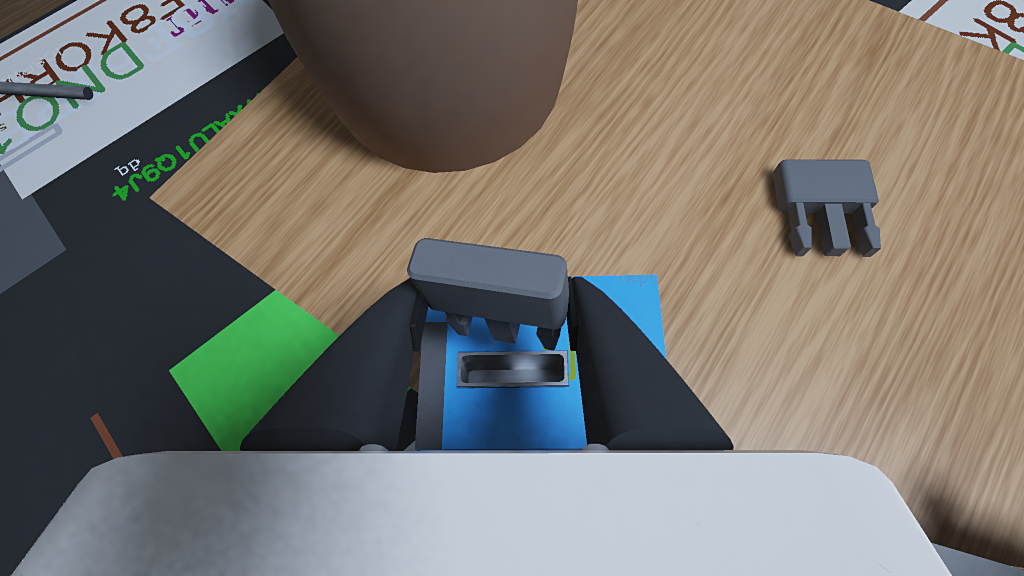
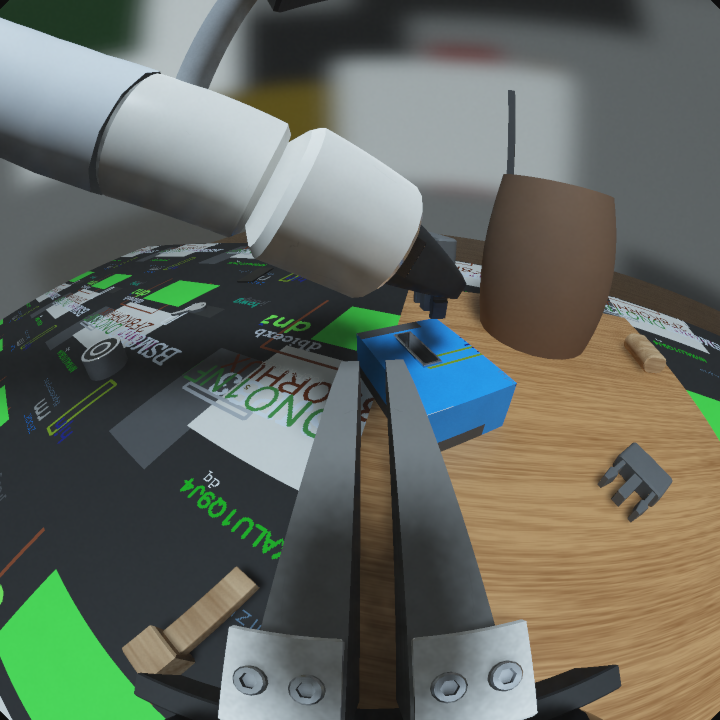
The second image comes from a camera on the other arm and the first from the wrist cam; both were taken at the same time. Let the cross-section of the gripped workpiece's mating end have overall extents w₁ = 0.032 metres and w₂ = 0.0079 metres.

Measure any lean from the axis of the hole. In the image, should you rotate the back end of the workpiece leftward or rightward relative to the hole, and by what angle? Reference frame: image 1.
Rightward, 4°
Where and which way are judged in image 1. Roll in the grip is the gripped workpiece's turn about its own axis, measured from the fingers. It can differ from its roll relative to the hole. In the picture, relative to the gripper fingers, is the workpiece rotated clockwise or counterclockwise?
It's rotated clockwise.
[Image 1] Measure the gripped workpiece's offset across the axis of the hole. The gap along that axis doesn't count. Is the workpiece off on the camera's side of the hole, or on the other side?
the other side
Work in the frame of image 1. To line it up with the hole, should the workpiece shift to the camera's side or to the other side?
the camera's side
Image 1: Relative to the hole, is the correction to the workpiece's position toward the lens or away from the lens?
Toward the lens
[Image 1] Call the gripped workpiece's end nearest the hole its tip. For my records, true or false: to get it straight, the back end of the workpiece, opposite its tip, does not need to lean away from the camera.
True
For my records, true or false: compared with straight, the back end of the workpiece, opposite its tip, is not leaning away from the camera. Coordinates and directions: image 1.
False
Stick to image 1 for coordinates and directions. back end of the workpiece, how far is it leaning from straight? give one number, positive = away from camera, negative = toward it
+4°
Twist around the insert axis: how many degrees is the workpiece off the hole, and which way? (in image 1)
12°, clockwise
